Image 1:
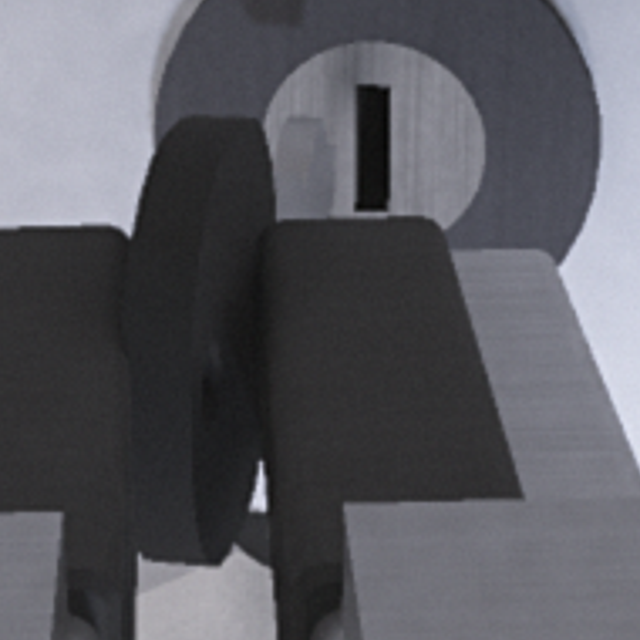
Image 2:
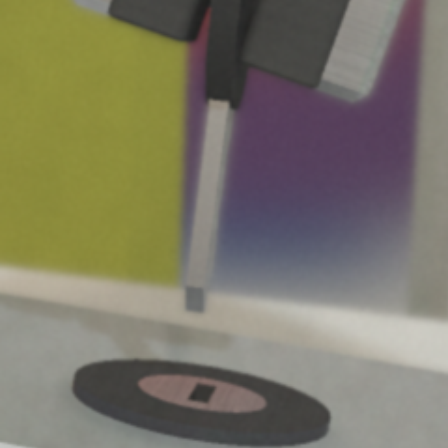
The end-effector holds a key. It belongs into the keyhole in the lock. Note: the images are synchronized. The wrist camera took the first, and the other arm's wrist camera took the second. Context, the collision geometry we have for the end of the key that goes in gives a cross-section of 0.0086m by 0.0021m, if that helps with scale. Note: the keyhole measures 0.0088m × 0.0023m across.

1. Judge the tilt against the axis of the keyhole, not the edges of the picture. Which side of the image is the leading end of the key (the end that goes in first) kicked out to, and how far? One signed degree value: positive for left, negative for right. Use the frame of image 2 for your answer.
-1.6°
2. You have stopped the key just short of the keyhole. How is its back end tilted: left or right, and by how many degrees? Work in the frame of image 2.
Left, 1.6°
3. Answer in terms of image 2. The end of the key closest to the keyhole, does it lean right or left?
It leans right.
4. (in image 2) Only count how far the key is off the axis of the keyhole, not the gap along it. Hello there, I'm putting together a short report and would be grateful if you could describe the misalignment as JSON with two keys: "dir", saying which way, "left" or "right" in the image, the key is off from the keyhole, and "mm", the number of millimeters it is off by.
{"dir": "left", "mm": 2.3}
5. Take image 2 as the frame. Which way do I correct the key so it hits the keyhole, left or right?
right
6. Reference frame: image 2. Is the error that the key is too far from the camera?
Yes
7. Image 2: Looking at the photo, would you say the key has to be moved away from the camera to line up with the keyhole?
No
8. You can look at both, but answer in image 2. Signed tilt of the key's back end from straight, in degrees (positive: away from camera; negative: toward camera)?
+6.6°
